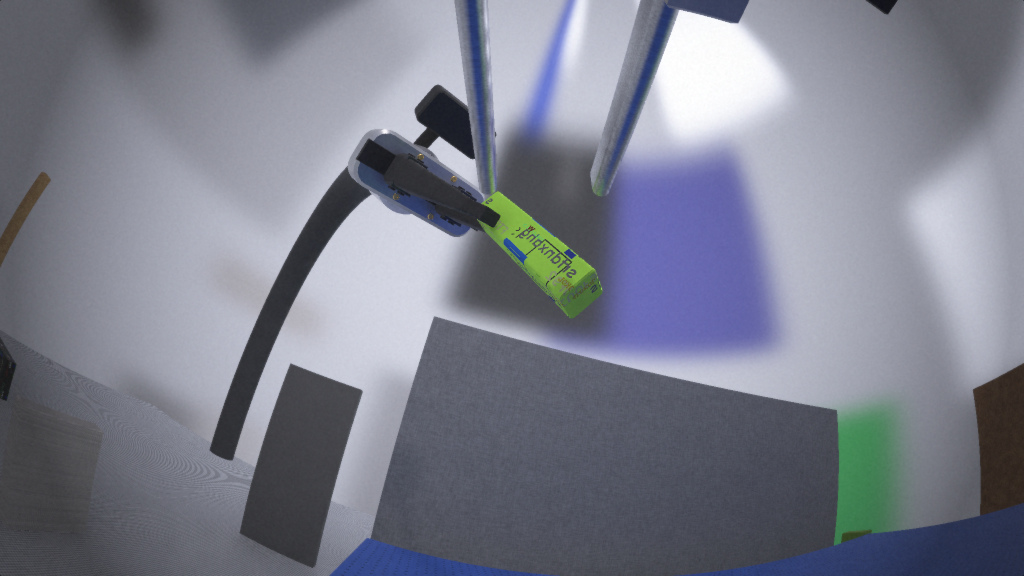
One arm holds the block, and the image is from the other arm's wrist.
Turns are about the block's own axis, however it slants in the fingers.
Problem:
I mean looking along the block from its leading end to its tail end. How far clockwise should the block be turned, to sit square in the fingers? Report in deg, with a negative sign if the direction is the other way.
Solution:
-19

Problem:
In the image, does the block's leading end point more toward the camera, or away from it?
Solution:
Toward

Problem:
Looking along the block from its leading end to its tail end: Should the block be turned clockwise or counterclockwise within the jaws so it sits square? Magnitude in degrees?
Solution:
Counterclockwise, 19 degrees
